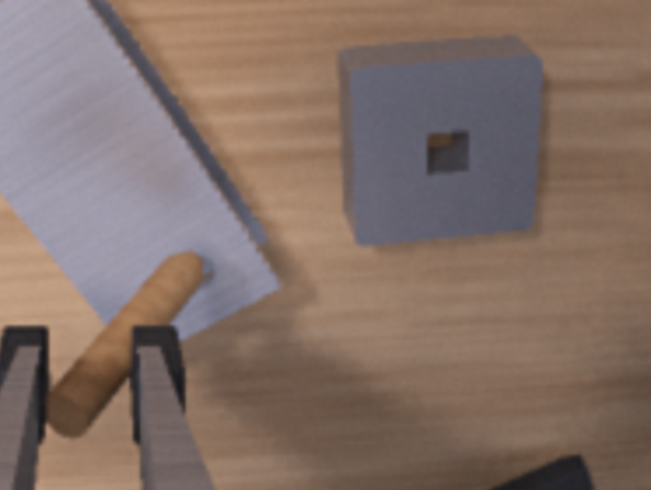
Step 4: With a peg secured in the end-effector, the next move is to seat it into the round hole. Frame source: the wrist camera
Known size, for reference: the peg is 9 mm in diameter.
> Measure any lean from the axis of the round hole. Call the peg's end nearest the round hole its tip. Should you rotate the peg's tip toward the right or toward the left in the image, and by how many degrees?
Toward the left, 27°

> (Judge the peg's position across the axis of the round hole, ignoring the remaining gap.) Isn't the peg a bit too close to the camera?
Yes

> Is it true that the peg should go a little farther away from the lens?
Yes
